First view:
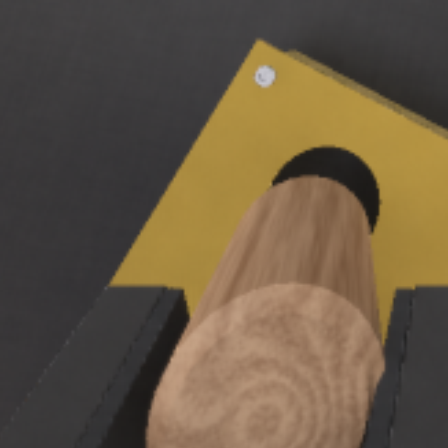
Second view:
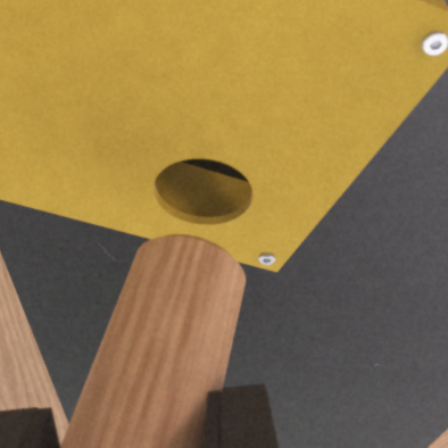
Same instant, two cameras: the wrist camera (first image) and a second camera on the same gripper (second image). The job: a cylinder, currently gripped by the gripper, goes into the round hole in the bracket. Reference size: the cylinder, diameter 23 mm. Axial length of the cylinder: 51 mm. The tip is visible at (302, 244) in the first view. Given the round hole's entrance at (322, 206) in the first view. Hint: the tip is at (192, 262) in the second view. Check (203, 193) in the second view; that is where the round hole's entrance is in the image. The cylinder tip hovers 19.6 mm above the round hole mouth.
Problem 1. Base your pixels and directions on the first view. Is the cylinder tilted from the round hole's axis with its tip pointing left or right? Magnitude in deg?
Left, 9°
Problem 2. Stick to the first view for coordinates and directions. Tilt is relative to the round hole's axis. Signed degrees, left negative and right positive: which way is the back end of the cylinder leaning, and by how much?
+9°
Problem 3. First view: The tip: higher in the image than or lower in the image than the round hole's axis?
Lower
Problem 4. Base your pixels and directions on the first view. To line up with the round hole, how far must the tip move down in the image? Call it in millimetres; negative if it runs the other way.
-0.8
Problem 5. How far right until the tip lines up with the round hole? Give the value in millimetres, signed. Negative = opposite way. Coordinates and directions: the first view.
-0.3
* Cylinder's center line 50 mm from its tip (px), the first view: (271, 416)
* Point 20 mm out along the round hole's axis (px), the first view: (299, 240)
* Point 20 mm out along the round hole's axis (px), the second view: (195, 266)
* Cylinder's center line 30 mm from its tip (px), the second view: (148, 408)
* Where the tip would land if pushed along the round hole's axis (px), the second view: (201, 191)
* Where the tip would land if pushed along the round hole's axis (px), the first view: (323, 211)
